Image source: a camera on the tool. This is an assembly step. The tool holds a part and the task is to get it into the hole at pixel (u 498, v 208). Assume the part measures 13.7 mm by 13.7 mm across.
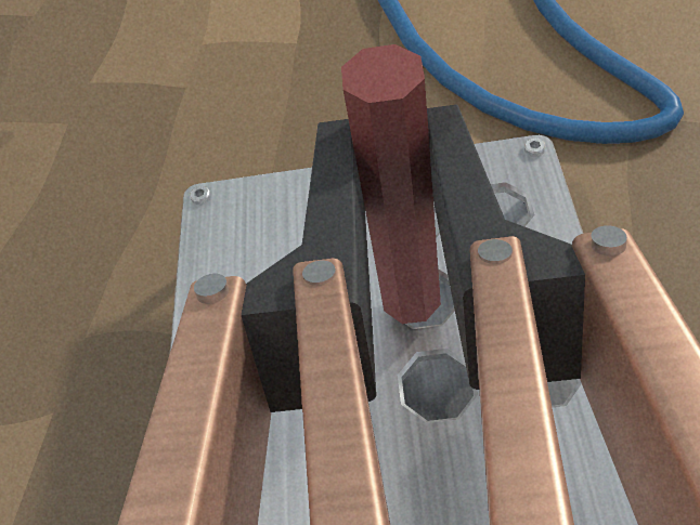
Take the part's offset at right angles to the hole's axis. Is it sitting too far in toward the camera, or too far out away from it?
Too far in toward the camera

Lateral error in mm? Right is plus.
-23.0 mm
